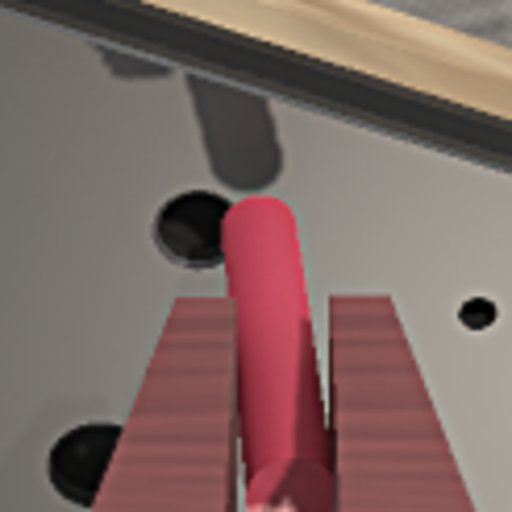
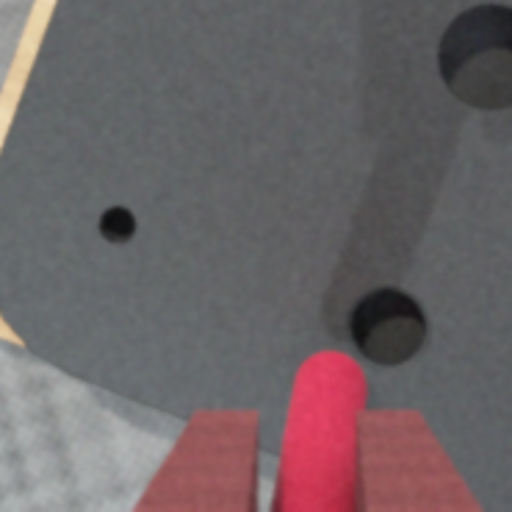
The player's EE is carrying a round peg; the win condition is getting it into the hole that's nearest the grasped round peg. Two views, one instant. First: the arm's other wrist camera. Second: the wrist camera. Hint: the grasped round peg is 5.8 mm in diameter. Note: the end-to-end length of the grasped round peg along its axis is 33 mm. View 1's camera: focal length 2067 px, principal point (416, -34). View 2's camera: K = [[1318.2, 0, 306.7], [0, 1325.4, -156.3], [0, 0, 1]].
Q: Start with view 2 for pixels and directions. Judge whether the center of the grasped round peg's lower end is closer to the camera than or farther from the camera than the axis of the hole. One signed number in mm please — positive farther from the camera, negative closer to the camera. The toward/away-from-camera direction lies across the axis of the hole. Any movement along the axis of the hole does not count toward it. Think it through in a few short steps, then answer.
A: View 2: leading end at (330, 387), hole at (388, 329)
View 1: leading end at (259, 227), hole at (198, 230)
Let g be the gap along the axis, d the offset away from view 2's camera, and s the offset to the right in view 2
s ≈ -5.0 mm
In view 2 it looks 3.8 mm out along the axis: 0.34 g + 0.94 d + 0.06 s = 3.8
In view 1 it looks -0.3 mm out along the axis: 0.51 g - 0.86 d + 0.09 s = -0.3
Solving: g = 4.8 mm, d = 2.6 mm
Answer: 2.6

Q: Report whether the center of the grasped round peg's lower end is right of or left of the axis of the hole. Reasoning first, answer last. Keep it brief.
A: Leading end at (330, 387), hole at (388, 329)
Gap along the axis ≈ 4.8 mm
Pushed straight in, it lands at (330, 364)
Its miss has a component of 59.2 px left
Scale that way ≈ 11.96 px/mm
Offset = 59.2 / 11.96 = 4.9 mm
Answer: left

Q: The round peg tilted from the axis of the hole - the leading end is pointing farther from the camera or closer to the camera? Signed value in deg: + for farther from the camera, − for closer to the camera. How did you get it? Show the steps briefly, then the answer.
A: If it were straight, the round peg would be seen about 22° from end-on
It's seen about 22° from end-on
Its tail end leans 22 - 22 = 0°
Answer: 0

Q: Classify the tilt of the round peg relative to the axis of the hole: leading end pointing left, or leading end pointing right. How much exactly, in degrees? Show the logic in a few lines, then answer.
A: Leading end at (330, 387)
10 mm back along its center line: (323, 444)
If it were straight, that would be at (330, 444)
The difference has a component of 7.0 px left
At about 13.8 px/mm, that's 7.0 / 13.8 = 0.5 mm
Its tail end leans asin(0.5 / 10) = 3° that way, so its leading end points right
Answer: 3° right
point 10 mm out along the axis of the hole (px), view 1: (196, 297)
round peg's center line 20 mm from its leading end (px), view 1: (277, 374)
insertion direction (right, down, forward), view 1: [-0.08, -0.39, 0.92]
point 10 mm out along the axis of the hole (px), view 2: (393, 378)
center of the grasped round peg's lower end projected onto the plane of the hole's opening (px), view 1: (258, 197)

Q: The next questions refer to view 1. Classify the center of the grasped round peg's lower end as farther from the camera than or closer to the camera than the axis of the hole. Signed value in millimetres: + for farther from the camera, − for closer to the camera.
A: -3.0

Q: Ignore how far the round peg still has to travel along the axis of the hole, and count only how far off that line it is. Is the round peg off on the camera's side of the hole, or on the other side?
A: the camera's side

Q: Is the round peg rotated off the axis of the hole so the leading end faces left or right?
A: left

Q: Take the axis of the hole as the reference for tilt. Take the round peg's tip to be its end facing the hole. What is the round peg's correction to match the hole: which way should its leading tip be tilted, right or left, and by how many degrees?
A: Right, 3 degrees
